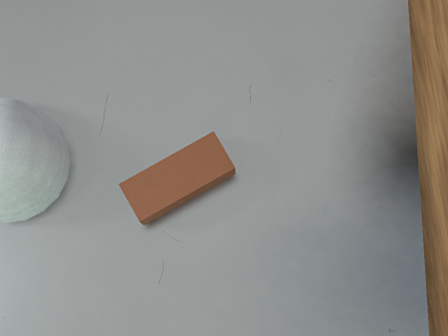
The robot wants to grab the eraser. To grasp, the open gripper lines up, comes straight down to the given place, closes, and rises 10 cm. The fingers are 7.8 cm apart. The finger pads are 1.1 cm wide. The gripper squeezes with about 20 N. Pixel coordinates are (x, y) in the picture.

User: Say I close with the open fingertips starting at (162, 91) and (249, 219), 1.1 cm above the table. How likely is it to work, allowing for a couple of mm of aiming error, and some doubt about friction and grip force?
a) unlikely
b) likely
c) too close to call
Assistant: c
